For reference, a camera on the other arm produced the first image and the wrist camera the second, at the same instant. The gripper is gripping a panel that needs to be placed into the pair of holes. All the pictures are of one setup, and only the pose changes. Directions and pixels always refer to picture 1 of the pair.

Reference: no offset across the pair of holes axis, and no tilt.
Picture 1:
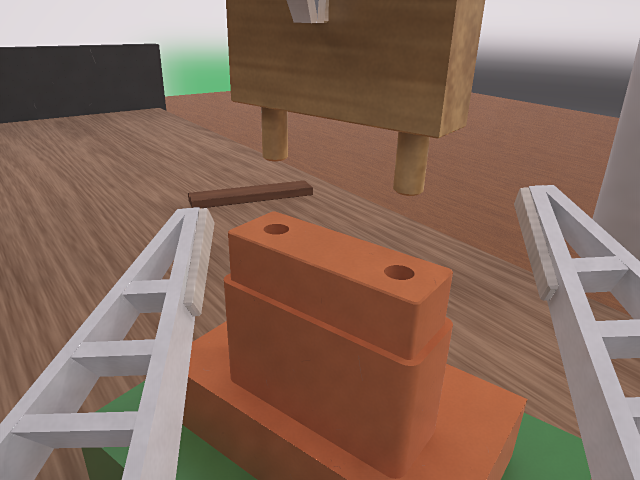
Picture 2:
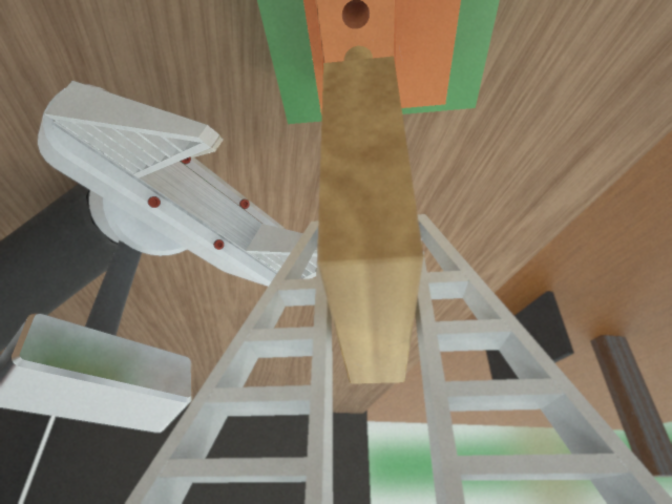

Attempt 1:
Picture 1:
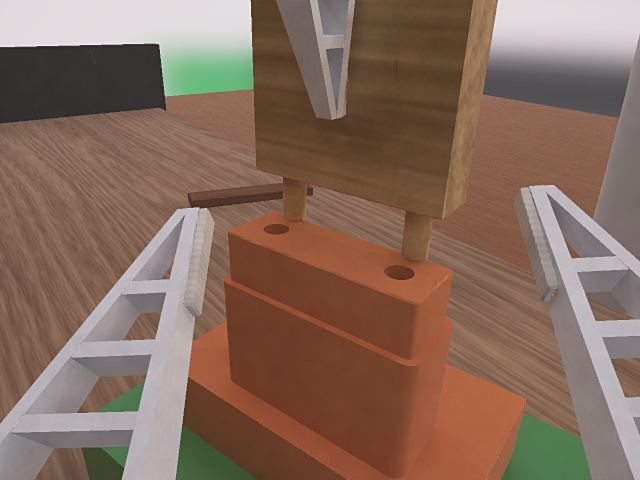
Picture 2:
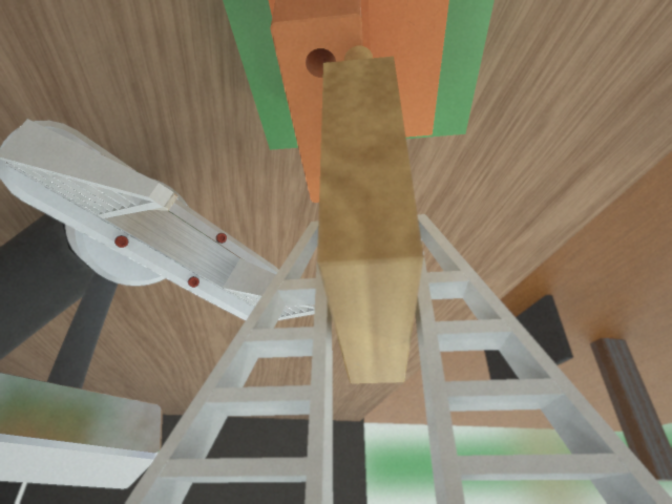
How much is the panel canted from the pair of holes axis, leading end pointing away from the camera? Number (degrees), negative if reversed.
0.0
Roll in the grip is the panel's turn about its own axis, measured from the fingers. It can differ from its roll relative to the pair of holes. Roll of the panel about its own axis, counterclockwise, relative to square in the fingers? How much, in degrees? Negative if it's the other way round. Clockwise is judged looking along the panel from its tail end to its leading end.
0.0
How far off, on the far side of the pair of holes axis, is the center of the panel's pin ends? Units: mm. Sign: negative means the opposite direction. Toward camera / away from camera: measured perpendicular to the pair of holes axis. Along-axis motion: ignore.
7
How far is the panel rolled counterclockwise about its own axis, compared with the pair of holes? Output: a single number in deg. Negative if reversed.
0.0
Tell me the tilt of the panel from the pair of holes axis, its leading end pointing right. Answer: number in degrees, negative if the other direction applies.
0.0

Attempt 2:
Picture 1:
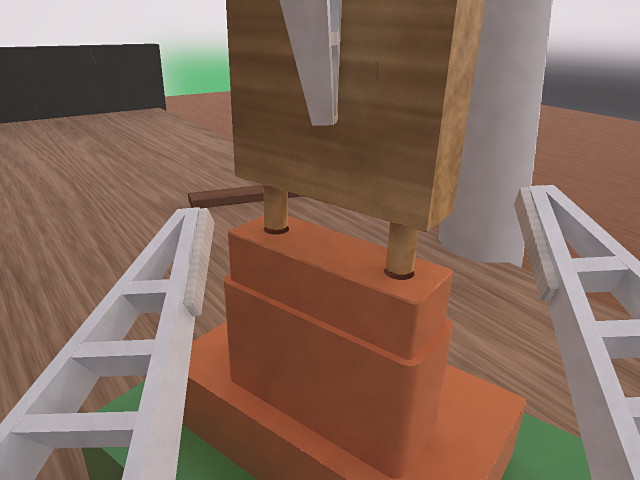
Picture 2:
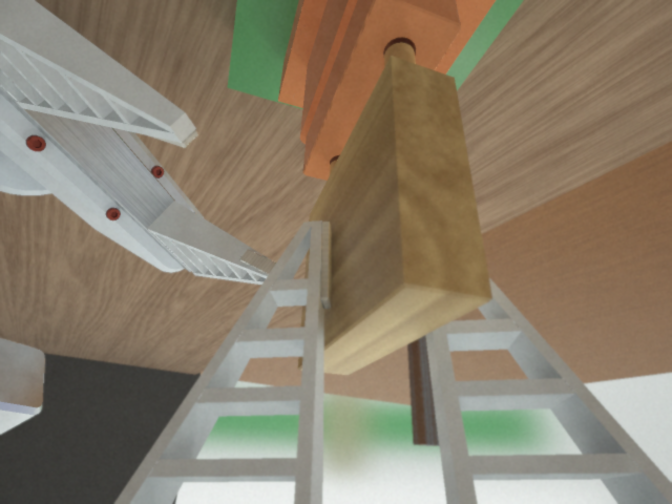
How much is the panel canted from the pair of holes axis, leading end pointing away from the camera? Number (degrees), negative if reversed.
0.0
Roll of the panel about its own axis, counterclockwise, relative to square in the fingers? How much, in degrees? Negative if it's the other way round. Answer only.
-24.7
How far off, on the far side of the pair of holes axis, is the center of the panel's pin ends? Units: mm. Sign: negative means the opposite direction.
0
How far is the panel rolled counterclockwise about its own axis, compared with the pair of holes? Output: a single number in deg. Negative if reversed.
0.0
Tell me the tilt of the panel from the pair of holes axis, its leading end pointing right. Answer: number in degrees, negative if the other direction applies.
0.0
